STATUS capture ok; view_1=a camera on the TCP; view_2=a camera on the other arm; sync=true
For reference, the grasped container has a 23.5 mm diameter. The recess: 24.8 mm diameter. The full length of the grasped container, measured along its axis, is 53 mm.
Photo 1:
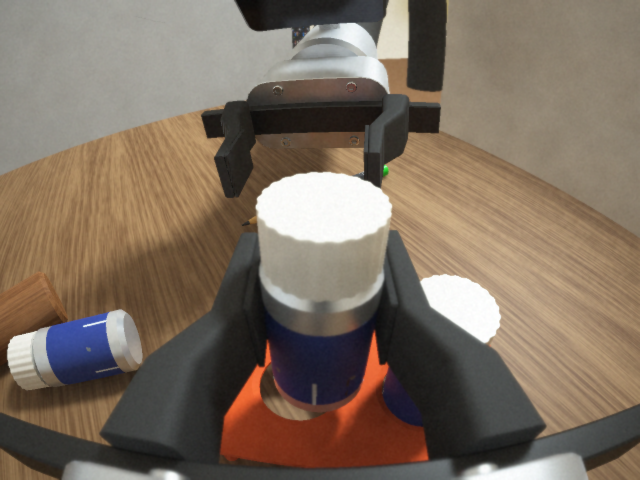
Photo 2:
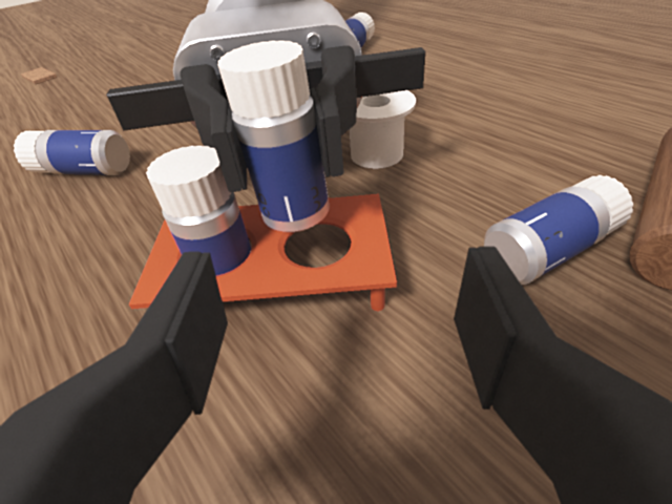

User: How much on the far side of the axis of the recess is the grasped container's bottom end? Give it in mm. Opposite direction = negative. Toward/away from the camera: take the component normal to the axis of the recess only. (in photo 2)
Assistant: 4.5

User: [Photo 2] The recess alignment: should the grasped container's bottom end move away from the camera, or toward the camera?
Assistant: toward

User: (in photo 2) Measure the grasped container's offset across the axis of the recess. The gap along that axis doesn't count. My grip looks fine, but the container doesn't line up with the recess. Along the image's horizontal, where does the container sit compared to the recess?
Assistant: To the left of it.

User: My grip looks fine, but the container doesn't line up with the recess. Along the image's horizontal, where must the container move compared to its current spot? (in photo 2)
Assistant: To the right of it.

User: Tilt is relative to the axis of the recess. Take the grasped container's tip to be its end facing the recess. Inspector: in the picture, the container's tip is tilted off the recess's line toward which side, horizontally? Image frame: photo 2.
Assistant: Right

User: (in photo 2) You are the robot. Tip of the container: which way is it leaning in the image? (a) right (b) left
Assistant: a
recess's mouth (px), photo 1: (300, 381)
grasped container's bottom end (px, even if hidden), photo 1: (318, 376)
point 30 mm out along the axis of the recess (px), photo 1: (292, 315)
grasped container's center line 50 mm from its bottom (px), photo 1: (323, 215)
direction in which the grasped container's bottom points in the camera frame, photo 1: [-0.02, 0.80, 0.59]
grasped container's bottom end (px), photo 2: (296, 213)
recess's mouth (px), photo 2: (317, 241)
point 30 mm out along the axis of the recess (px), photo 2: (306, 169)
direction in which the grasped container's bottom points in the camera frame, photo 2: [0.11, 0.71, 0.69]
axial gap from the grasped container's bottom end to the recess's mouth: 10.1 mm
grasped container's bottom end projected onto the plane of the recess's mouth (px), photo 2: (300, 235)
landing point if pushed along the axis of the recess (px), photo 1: (319, 394)
